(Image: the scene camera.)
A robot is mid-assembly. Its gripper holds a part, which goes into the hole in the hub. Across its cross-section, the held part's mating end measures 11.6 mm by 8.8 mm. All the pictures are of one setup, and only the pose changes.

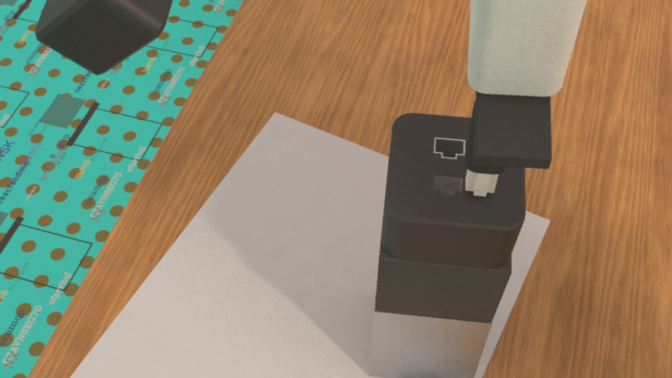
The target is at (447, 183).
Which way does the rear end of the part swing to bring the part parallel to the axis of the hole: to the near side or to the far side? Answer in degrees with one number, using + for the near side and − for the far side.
8
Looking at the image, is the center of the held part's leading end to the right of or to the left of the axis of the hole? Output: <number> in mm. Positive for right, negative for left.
13

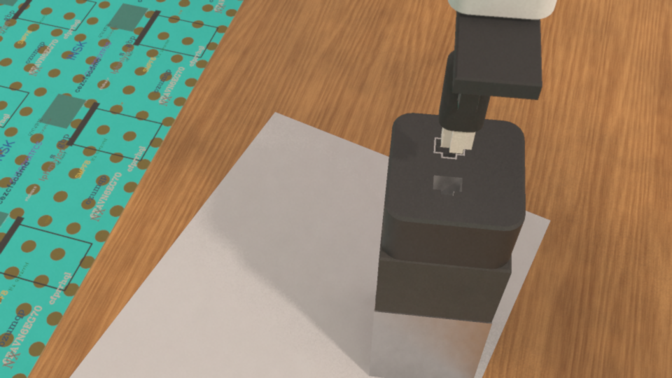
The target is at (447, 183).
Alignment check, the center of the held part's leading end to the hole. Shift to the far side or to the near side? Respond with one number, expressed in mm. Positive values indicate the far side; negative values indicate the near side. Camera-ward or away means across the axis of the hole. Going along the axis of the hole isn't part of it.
0
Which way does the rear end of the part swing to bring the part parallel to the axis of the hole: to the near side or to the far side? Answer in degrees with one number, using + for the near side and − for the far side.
0
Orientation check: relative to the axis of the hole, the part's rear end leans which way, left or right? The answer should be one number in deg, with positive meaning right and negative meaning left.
0
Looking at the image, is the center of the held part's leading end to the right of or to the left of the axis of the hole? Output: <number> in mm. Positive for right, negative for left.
0

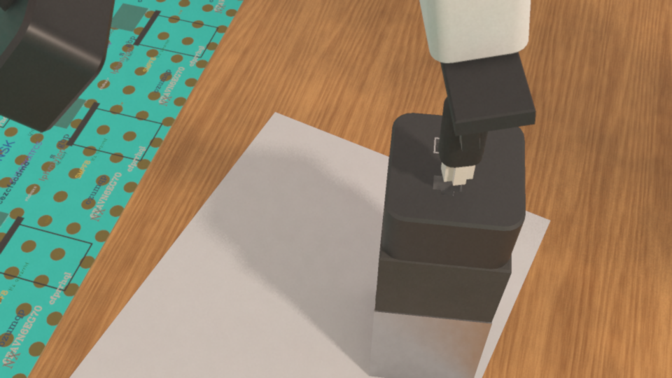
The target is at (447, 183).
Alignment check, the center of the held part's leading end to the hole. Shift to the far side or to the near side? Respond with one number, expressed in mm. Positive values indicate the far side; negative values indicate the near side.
1
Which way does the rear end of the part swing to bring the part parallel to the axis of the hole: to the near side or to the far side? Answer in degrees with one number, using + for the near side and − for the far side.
-1
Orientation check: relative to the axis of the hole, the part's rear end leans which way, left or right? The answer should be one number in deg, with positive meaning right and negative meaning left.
-1
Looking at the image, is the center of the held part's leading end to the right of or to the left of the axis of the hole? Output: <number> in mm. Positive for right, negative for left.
3

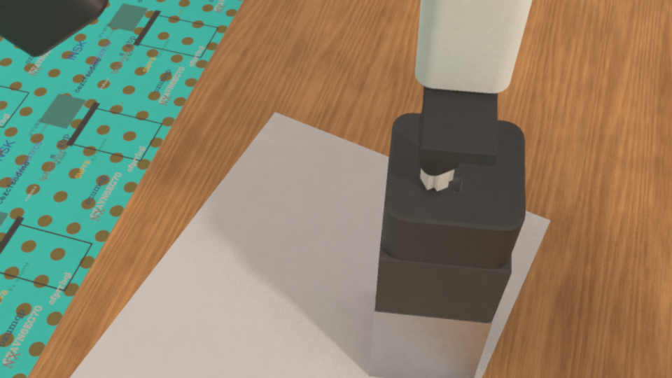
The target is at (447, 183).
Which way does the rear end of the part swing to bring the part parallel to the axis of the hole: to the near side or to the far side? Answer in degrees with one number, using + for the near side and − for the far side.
-2
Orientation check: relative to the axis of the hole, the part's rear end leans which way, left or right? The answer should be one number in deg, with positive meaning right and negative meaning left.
-1
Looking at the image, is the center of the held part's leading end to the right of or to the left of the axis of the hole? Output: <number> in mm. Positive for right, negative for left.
-5

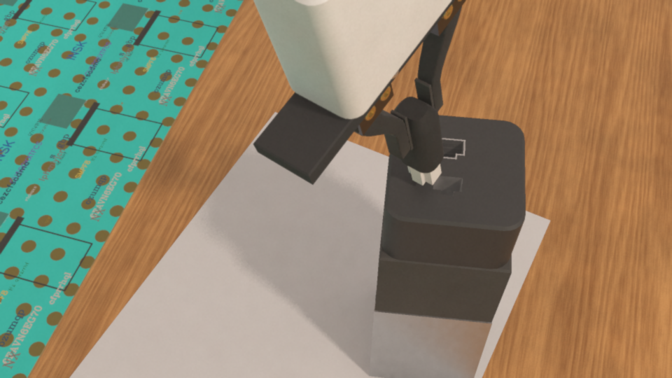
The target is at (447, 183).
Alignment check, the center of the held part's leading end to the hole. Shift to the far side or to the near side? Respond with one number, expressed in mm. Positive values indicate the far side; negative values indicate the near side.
0
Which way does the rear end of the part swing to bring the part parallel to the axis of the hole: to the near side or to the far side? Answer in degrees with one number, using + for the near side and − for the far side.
-8
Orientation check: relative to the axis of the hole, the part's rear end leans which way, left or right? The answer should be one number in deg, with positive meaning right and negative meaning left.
-9
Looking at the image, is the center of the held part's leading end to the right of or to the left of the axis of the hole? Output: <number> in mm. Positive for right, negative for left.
-10

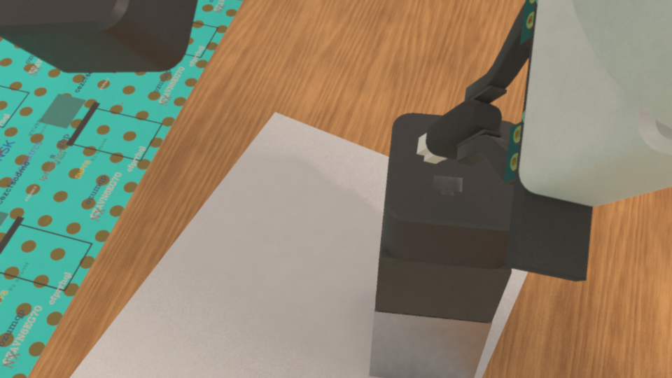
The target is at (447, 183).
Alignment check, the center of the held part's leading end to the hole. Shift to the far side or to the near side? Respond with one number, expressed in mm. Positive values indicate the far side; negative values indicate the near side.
0
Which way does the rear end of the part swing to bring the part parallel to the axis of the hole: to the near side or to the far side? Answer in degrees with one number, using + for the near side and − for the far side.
-18
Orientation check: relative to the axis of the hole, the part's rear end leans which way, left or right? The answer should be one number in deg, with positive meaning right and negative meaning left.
20
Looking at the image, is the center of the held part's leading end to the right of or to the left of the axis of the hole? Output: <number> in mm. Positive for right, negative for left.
-9

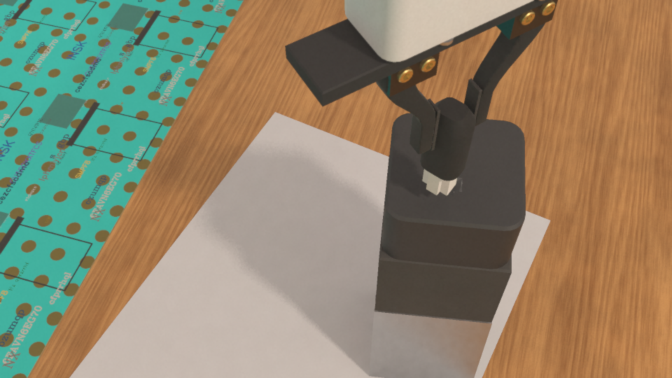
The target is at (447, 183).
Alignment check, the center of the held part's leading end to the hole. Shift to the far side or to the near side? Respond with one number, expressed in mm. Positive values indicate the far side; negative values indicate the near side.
7
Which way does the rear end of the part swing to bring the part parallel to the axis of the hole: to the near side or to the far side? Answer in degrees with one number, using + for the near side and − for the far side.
-2
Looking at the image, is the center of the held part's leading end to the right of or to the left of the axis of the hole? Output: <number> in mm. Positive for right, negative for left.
-4

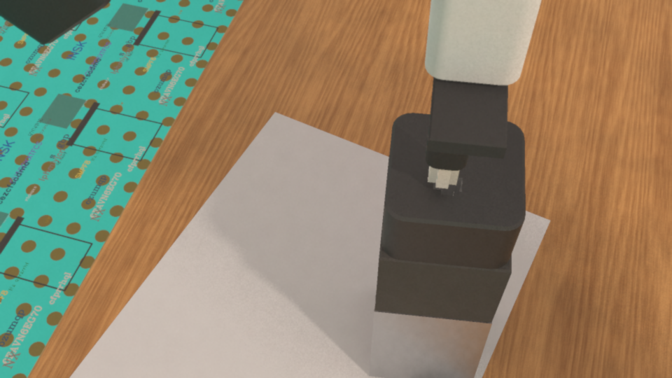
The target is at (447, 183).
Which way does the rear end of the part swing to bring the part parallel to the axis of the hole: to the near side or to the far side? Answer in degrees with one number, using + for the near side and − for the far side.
0
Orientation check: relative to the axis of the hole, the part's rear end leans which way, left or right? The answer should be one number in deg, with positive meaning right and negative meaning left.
0
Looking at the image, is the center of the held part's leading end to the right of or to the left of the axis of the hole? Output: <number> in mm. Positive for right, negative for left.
-3
